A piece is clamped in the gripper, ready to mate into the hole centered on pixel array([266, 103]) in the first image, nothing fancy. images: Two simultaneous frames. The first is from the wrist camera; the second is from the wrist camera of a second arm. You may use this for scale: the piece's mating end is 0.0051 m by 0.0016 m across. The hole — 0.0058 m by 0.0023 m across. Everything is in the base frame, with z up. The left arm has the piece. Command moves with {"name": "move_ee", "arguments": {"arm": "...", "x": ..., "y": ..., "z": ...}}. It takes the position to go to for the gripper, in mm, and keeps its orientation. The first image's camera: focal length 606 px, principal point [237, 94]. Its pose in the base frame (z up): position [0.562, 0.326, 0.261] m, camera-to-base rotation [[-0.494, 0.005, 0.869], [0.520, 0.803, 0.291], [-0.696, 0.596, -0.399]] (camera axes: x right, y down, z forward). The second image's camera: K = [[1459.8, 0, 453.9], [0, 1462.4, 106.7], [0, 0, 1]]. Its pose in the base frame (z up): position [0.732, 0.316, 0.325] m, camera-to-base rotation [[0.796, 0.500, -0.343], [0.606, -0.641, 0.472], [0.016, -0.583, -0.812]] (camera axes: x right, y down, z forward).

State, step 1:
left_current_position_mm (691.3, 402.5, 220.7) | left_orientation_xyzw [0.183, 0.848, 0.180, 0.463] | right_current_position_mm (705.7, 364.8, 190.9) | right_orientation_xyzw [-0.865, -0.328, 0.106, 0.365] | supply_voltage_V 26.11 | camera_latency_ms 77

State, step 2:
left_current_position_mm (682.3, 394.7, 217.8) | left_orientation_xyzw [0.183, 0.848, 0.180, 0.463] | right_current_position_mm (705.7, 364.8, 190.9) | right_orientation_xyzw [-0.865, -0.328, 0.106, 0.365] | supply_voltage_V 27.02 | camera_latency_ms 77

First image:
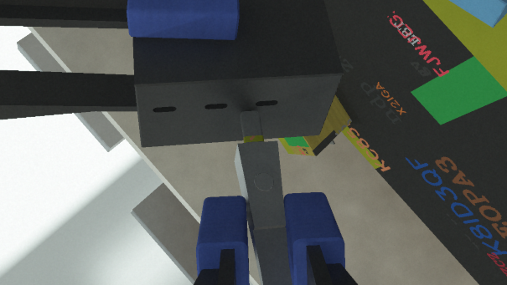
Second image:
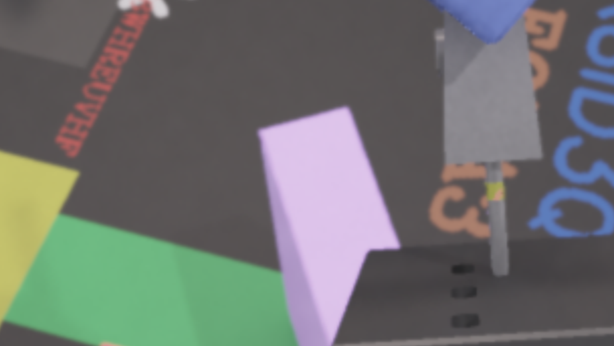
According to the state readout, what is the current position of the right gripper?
(705.7, 364.8, 190.9)

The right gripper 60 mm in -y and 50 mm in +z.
{"name": "move_ee", "arguments": {"arm": "right", "x": 705.7, "y": 304.8, "z": 240.9}}

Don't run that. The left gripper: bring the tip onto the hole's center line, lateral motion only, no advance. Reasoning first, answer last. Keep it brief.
Now at (682.3, 394.7, 217.8)
Move by (-4.3, -0.3, -3.4)
x: 682.3 - 4.3 = 678.0
y: 394.7 - 0.3 = 394.4
z: 217.8 - 3.4 = 214.4
=> {"name": "move_ee", "arguments": {"arm": "left", "x": 678.0, "y": 394.4, "z": 214.4}}

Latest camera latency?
77 ms
